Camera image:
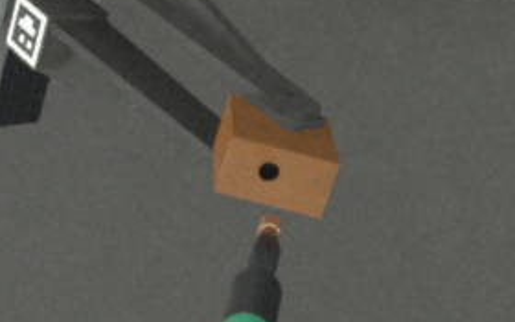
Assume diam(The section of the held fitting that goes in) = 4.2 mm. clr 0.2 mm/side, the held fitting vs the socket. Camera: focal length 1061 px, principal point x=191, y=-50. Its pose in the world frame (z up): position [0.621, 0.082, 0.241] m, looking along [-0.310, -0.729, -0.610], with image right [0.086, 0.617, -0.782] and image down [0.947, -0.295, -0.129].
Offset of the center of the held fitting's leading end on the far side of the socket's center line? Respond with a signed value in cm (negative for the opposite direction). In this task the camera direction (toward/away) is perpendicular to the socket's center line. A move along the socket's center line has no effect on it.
+0.49
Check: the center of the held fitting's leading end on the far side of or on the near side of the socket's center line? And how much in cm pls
Far side, 0.49 cm
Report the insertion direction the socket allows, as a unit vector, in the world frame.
[-0.58, -0.60, -0.55]
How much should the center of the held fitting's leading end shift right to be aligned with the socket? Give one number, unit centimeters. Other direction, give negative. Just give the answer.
+0.07
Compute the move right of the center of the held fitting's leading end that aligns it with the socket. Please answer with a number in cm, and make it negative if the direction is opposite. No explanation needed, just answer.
+0.07
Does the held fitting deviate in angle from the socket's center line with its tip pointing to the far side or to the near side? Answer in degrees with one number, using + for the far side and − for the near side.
+3
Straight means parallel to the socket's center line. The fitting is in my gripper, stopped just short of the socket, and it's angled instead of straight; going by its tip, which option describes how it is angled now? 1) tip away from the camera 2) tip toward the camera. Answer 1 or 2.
1
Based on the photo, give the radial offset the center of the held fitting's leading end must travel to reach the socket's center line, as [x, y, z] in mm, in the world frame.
[-4.0, 2.5, 1.5]
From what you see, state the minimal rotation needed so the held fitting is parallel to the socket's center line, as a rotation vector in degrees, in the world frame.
[-8, 6, 2]
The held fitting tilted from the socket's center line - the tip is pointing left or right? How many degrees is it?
Right, 10°
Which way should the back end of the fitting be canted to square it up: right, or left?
It should be canted right.
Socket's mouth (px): x=268, y=172
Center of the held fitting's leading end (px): x=271, y=223
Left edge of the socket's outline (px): x=257, y=173
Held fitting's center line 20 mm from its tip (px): x=258, y=280
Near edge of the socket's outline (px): x=267, y=162
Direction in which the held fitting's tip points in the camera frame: [0.19, -0.27, 0.94]
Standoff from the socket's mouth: 1.17 cm
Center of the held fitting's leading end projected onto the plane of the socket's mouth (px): x=267, y=193
